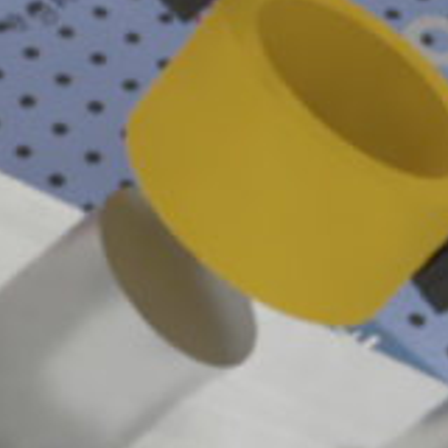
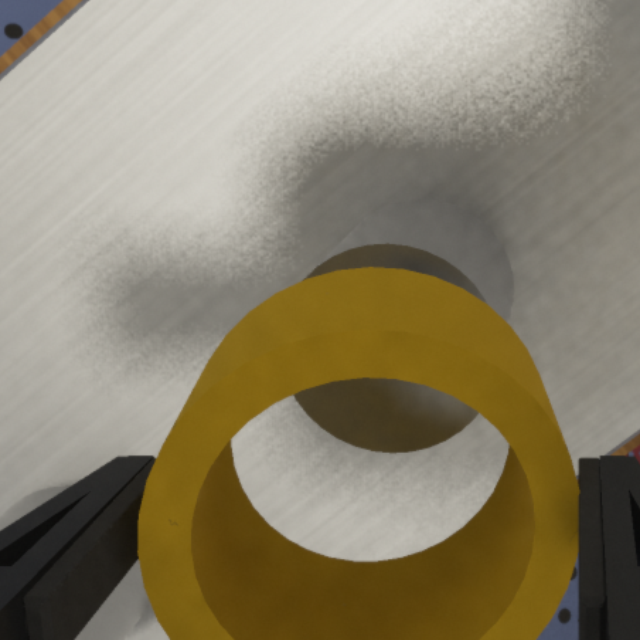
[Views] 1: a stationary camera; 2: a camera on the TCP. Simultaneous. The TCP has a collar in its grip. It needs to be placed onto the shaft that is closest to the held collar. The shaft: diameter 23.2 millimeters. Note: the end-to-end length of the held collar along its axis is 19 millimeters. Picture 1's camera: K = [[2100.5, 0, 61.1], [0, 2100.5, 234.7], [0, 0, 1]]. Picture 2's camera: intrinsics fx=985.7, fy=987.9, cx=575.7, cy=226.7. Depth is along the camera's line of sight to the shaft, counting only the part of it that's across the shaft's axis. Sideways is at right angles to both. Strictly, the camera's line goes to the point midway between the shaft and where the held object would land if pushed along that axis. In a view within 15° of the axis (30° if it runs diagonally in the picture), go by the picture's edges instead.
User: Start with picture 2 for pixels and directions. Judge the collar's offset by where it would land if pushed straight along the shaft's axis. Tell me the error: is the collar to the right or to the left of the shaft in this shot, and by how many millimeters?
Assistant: To the right, 2.5 millimeters
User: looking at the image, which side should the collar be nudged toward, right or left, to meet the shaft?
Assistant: left
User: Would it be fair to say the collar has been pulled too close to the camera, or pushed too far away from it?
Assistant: pushed
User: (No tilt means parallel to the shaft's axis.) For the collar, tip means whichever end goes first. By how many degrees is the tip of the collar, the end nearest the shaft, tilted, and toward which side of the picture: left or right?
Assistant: 9° to the left
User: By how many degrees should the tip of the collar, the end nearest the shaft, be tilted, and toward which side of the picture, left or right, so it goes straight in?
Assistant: 9° to the right
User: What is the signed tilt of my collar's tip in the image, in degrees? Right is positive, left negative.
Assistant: -9°
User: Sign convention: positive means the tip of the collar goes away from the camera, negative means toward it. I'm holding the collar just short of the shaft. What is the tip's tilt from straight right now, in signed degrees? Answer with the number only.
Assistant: 5
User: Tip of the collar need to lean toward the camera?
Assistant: Yes
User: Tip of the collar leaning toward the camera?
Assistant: No
